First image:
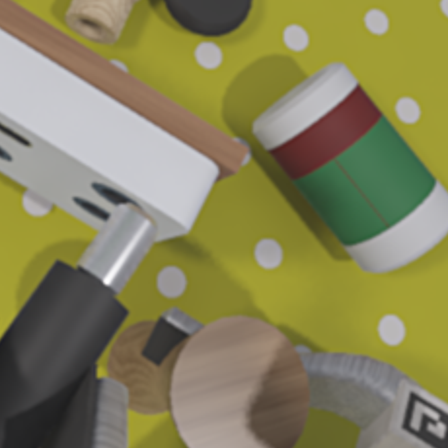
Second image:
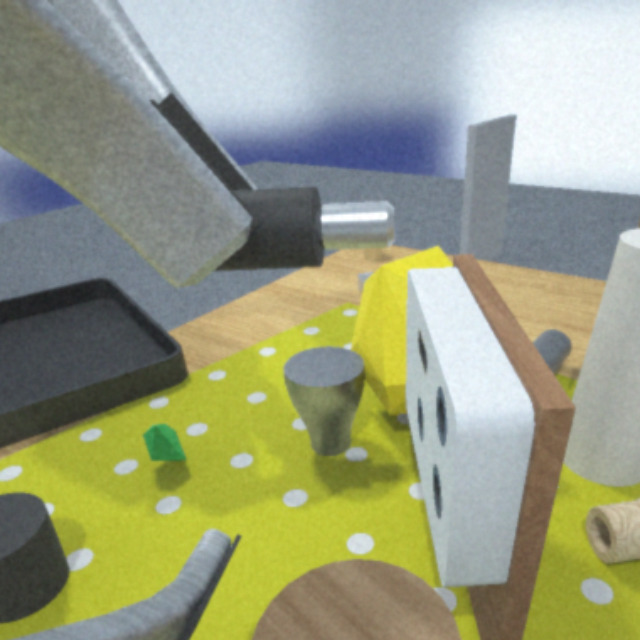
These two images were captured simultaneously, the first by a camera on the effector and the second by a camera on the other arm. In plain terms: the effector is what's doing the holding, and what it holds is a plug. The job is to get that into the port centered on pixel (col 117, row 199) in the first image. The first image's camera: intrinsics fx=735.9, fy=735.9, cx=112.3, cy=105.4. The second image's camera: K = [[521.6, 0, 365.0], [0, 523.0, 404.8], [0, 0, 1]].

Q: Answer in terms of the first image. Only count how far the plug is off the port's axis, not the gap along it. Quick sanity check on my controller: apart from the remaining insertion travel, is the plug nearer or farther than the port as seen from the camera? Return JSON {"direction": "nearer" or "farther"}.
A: {"direction": "nearer"}

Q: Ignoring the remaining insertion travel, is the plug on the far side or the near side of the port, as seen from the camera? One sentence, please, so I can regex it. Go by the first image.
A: It is on the near side.
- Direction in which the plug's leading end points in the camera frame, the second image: [1.00, -0.02, -0.08]
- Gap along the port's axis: 10 mm
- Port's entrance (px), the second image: (441, 416)
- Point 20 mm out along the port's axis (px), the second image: (353, 421)
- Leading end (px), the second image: (394, 224)
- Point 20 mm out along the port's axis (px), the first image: (73, 279)
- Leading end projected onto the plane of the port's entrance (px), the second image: (450, 221)
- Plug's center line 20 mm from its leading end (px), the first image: (69, 319)
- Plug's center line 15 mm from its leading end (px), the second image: (313, 228)

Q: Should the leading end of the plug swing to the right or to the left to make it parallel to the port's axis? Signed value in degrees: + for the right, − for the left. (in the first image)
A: -6

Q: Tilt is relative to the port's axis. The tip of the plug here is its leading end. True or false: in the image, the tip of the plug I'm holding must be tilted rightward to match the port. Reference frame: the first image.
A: False
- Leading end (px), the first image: (142, 214)
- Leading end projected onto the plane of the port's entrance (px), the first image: (171, 160)

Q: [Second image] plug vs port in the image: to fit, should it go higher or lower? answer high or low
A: low

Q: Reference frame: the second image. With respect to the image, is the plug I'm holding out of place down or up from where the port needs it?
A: up
